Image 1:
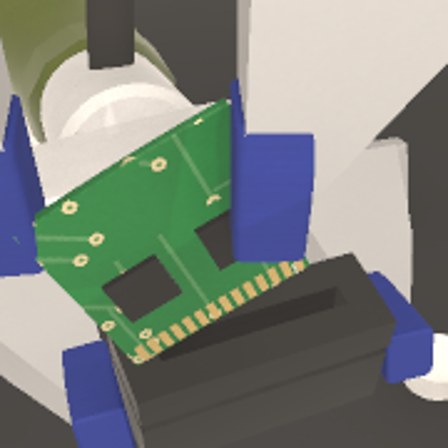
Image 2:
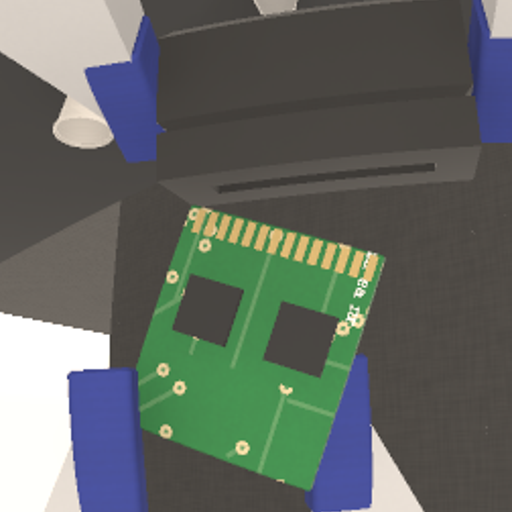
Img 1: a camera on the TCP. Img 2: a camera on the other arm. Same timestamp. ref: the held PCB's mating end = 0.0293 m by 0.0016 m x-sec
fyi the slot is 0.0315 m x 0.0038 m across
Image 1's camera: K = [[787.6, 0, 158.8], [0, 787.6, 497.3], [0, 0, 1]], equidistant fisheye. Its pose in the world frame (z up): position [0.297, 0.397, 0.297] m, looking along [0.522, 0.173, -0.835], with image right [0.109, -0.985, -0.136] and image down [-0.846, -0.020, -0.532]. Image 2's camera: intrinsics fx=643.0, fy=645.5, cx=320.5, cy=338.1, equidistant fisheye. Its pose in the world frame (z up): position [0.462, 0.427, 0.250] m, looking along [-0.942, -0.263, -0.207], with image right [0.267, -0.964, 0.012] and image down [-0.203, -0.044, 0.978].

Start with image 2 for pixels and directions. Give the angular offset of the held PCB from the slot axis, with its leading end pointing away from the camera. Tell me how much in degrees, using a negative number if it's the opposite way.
1
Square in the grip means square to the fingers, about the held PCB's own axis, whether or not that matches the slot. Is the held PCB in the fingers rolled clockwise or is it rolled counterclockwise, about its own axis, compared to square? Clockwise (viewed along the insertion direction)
Counterclockwise
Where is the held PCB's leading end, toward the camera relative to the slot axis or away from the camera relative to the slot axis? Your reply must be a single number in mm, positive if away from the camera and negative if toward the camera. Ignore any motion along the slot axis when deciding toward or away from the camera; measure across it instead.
2.2
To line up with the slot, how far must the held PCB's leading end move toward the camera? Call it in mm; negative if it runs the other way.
2.2
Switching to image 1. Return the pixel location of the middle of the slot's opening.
(253, 321)
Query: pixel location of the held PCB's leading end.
(221, 312)
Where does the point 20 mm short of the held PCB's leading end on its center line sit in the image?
(164, 231)
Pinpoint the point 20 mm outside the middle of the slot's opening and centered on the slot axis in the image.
(258, 234)
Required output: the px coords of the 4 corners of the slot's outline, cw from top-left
(153, 342), (337, 286), (348, 303), (161, 361)
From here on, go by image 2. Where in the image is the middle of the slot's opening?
(322, 177)
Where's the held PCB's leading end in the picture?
(285, 229)
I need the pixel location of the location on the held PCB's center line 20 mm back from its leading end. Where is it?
(240, 365)
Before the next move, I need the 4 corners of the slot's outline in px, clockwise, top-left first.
(210, 186), (435, 162), (435, 171), (218, 193)
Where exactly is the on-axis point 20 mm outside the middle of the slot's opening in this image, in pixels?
(331, 320)
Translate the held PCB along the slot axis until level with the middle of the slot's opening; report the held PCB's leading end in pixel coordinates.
(283, 184)
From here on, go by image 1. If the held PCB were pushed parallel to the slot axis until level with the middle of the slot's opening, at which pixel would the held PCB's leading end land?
(220, 338)
